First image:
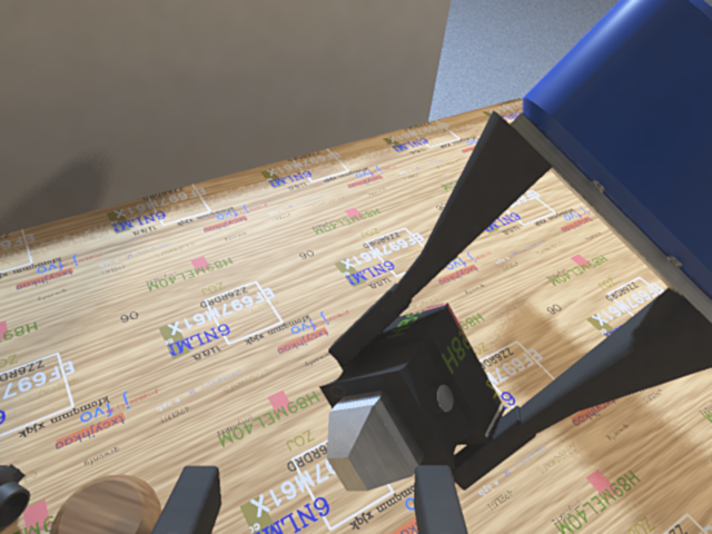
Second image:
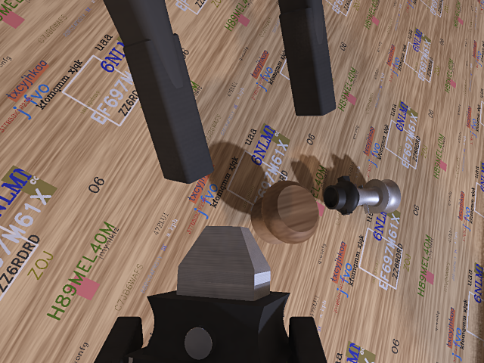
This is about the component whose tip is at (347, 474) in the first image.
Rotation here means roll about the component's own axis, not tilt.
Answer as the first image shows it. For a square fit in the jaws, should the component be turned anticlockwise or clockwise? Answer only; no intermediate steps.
Anticlockwise
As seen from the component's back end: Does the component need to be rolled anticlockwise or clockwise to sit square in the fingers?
Clockwise
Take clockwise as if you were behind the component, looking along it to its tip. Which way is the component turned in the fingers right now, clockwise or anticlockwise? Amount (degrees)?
Anticlockwise, 19°
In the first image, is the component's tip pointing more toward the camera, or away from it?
Toward
